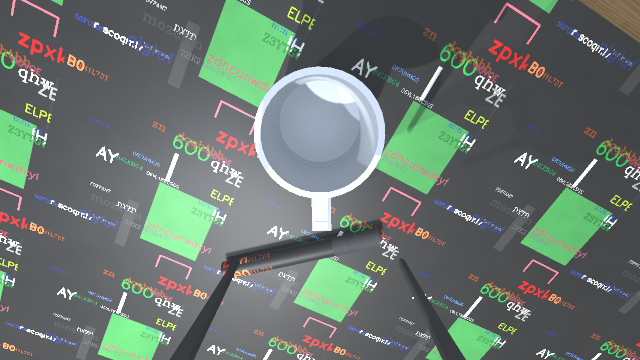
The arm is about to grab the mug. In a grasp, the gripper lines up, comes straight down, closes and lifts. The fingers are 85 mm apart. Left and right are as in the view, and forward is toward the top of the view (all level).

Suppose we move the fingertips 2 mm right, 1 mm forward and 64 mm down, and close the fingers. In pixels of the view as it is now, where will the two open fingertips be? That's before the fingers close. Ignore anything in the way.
(265, 210) and (378, 211)

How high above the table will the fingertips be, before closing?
31 mm

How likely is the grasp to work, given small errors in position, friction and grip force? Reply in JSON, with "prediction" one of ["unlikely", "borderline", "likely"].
{"prediction": "borderline"}

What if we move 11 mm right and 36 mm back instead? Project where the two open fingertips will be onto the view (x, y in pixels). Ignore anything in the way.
(264, 315) and (413, 316)

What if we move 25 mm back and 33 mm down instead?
(256, 264) and (382, 265)

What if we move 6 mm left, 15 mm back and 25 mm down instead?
(242, 258) and (376, 259)

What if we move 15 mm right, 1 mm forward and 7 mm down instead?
(268, 252) and (422, 253)

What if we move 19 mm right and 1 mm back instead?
(275, 261) and (435, 262)

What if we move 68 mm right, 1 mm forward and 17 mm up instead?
(372, 278) and (552, 279)
